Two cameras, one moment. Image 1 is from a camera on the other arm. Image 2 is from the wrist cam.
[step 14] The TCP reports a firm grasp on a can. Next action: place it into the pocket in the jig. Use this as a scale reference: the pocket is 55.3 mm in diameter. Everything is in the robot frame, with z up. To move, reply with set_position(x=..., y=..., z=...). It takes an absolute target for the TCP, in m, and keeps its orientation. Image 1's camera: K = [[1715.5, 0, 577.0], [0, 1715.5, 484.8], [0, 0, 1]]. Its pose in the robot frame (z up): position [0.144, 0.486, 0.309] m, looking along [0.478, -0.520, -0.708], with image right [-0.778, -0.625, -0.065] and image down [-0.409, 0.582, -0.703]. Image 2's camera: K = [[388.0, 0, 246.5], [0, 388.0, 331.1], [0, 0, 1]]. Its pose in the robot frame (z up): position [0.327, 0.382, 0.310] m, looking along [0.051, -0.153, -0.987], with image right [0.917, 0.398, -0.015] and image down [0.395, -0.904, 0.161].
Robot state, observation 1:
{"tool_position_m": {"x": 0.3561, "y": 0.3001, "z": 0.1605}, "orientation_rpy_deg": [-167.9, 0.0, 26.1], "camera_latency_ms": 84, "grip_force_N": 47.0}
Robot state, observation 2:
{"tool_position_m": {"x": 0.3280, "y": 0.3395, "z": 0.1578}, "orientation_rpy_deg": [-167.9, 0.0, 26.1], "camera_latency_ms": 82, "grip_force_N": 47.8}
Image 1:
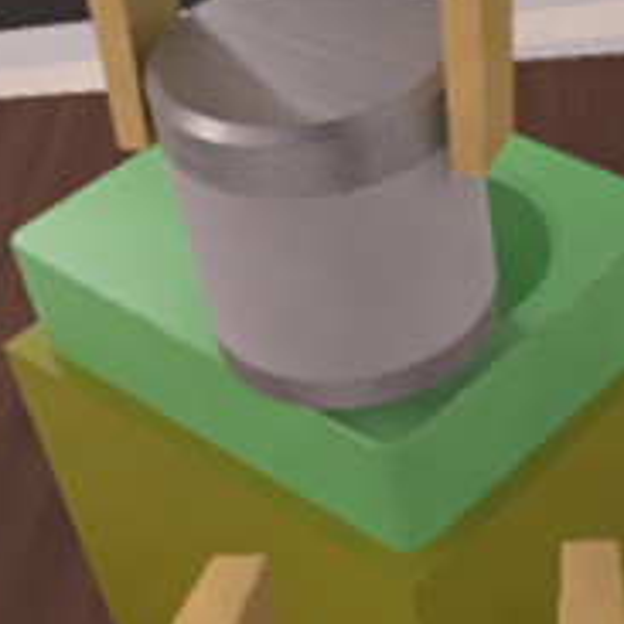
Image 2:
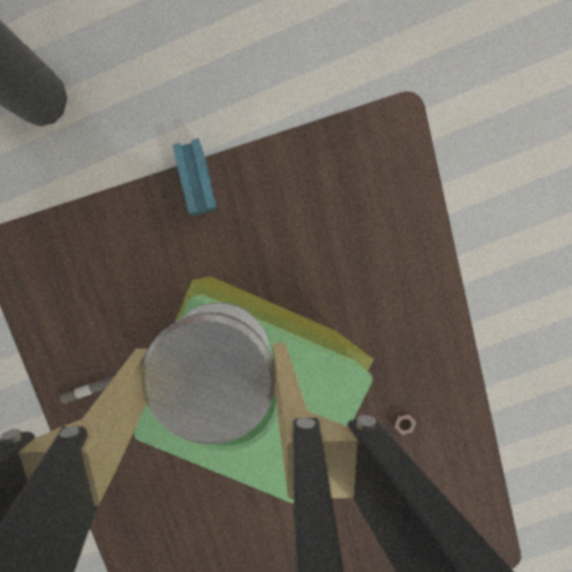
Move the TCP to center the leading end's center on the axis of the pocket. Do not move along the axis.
set_position(x=0.3394, y=0.3163, z=0.1578)

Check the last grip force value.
47.8 N

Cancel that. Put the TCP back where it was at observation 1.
set_position(x=0.3561, y=0.3001, z=0.1605)
